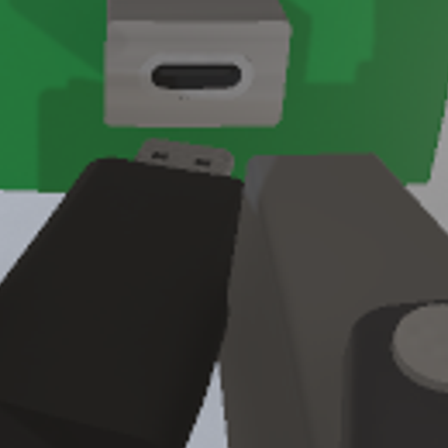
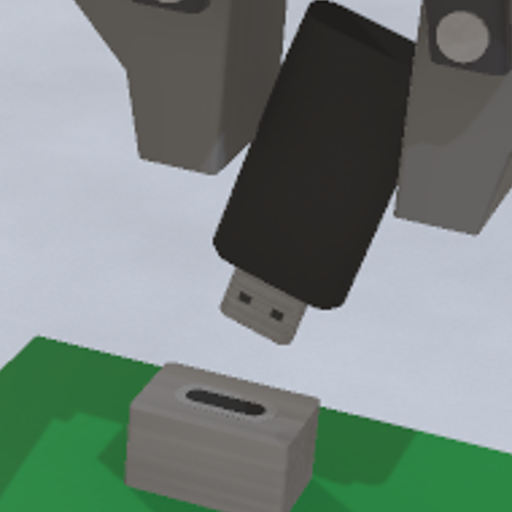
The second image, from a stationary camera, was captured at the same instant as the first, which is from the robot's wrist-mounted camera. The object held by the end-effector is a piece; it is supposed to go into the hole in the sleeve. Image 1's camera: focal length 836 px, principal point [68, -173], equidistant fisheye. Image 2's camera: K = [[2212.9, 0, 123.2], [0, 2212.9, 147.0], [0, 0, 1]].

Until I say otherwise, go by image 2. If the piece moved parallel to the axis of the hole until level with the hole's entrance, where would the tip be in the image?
[248, 388]
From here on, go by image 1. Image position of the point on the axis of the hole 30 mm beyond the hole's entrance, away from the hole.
[234, 295]
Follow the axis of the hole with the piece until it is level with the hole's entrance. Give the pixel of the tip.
[182, 113]
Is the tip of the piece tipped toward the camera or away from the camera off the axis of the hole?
away
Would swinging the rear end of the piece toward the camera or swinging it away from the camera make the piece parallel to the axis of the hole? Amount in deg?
away, 9°
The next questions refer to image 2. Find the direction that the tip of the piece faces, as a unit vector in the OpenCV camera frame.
[-0.29, 0.79, 0.54]
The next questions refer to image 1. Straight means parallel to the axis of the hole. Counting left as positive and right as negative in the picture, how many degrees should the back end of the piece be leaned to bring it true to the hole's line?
-15°
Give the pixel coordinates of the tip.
[188, 154]
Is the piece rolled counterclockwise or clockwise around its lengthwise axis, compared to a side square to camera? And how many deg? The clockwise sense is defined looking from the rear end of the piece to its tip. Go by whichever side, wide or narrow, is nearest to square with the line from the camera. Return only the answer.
counterclockwise, 17°
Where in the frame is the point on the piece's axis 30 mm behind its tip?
[77, 375]
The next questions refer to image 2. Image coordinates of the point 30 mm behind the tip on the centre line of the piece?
[355, 88]
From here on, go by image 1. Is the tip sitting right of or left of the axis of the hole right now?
left
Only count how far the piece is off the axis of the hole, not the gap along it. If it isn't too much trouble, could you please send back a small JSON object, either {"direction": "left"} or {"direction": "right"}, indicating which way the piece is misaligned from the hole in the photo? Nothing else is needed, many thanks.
{"direction": "left"}
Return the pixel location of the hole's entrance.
[196, 76]
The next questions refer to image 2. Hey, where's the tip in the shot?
[255, 325]
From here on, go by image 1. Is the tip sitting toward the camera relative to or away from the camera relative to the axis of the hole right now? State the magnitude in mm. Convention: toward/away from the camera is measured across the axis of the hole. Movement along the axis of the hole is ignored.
away, 3.8 mm
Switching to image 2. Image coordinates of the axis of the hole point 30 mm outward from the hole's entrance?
[251, 130]
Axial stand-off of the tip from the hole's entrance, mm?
7.3 mm
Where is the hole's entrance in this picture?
[225, 402]
